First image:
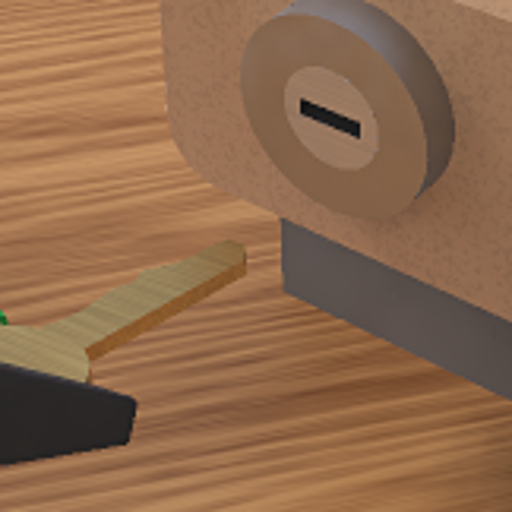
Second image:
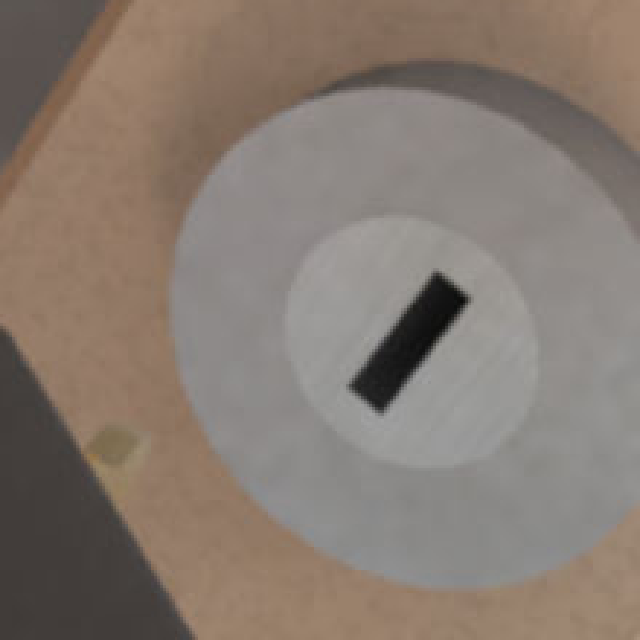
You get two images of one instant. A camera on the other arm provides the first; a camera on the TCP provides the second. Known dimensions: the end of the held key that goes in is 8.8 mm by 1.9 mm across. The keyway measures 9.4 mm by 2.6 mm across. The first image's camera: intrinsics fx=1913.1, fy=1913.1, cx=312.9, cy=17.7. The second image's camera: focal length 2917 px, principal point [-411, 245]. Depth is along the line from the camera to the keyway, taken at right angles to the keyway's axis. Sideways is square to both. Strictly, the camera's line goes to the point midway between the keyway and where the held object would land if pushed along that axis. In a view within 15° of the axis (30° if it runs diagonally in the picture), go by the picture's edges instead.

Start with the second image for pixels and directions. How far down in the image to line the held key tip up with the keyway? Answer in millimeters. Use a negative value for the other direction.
4.3
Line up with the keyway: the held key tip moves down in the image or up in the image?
Down
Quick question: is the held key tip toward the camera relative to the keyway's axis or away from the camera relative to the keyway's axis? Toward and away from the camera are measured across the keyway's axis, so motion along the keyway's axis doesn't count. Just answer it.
Away
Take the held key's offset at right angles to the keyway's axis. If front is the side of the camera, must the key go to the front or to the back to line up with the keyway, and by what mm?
To the front, 3.8 mm.
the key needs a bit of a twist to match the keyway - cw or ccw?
cw
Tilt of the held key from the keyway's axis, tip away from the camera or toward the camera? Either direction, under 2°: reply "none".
Away
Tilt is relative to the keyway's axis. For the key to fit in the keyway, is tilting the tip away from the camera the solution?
No
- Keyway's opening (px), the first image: [330, 118]
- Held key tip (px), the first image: [238, 248]
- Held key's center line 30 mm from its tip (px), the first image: [43, 355]
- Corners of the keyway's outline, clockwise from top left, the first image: [300, 97], [361, 122], [361, 139], [301, 114]
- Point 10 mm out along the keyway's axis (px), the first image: [282, 156]
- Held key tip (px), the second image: [127, 450]
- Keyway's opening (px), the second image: [408, 343]
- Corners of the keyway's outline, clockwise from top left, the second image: [436, 268], [473, 298], [381, 416], [346, 386]
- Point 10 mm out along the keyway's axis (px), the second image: [333, 401]
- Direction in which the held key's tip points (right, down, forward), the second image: [0.49, -0.26, 0.83]
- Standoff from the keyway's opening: 22.4 mm
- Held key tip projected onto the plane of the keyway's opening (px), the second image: [314, 318]
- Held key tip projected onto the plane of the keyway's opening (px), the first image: [347, 157]
